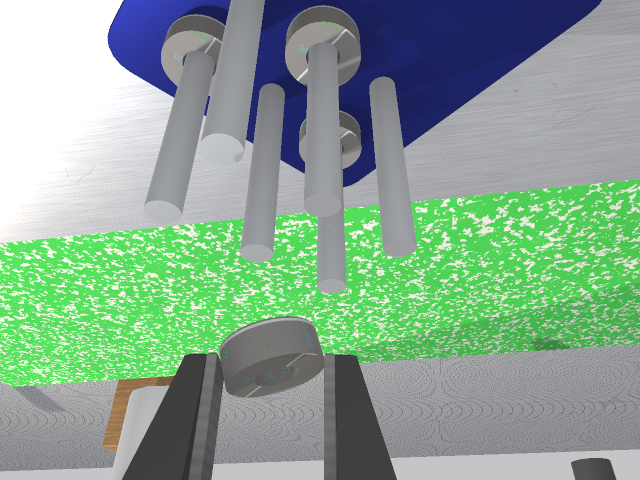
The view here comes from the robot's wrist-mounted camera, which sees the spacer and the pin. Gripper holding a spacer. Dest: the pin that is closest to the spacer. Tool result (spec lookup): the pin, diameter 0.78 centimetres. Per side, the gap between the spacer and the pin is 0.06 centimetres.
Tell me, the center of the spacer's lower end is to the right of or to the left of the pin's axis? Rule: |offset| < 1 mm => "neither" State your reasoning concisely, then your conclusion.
Leading end at (268, 340), pin at (256, 253)
Gap along the axis ≈ 22.0 mm
Pushed straight on, it lands at (274, 251)
Its miss has a component of 17.5 px to the right
Scale that way ≈ 4.28 px/mm
Offset = 17.5 / 4.28 = 4.1 mm
=> right
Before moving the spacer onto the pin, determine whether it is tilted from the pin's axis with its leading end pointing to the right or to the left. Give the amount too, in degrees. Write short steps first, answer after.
Leading end at (268, 340)
10 mm back along its center line: (278, 386)
If it were straight, that would be at (264, 388)
The difference has a component of 14.2 px to the right
At about 5.13 px/mm, that's 14.2 / 5.13 = 2.8 mm
Its tail end leans asin(2.8 / 10) = 16° that way, so its leading end points to the left
=> left, 16 degrees
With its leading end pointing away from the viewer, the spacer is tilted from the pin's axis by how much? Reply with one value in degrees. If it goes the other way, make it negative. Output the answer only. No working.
2
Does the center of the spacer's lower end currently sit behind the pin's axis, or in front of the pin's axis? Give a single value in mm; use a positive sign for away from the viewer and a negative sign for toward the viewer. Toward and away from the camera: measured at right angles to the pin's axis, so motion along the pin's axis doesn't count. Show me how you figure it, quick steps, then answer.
Leading end at (268, 340), pin at (256, 253)
Gap along the axis ≈ 22.0 mm
Pushed straight on, it lands at (274, 251)
Its miss has a component of 3.1 px toward the viewer
Scale that way ≈ 2.34 px/mm
Offset = 3.1 / 2.34 = 1.3 mm
=> -1.3
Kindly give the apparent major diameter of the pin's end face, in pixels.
33 px
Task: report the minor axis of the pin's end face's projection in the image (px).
18 px
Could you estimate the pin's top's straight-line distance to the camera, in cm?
11.3 cm
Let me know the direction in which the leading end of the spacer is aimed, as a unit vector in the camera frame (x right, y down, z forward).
[-0.28, -0.79, 0.55]
